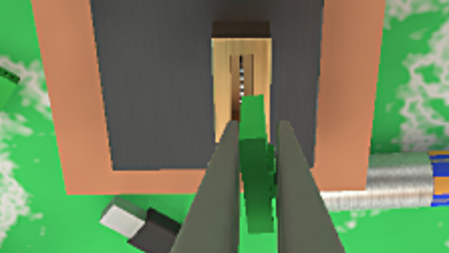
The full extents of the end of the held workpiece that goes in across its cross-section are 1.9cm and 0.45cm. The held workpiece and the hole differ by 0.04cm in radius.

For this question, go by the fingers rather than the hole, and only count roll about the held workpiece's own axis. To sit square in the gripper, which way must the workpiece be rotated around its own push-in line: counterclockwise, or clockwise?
It must be rotated clockwise, by 5 degrees.
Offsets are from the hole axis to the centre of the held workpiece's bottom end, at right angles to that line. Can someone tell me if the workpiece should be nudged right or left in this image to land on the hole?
It should be nudged left.
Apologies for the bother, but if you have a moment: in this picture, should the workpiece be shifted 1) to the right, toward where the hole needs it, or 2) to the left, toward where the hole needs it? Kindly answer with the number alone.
2
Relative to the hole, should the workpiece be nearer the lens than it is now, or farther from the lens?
Nearer
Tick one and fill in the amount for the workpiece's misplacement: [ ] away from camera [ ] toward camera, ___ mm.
Away from camera, 1.0 mm
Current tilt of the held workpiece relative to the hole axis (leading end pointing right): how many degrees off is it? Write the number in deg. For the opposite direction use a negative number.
2
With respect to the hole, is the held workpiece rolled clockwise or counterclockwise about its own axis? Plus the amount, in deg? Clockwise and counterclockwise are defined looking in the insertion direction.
Counterclockwise, 5°
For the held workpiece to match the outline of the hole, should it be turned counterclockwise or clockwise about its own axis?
Clockwise
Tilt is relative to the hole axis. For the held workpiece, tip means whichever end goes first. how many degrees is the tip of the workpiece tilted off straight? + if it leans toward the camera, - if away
-6°
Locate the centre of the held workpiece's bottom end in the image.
[256, 135]
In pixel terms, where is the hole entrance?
[241, 93]
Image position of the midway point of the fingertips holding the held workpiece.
[258, 159]
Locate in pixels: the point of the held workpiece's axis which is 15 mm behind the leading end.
[256, 171]
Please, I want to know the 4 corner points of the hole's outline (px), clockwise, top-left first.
[229, 54], [253, 54], [253, 129], [231, 129]
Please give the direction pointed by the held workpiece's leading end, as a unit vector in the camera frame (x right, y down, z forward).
[0.02, -0.47, 0.88]
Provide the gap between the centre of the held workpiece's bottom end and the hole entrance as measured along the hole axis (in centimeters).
1.66 cm
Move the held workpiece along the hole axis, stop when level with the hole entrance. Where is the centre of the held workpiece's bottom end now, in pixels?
[254, 96]
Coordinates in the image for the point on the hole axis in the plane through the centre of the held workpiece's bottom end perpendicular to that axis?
[242, 132]
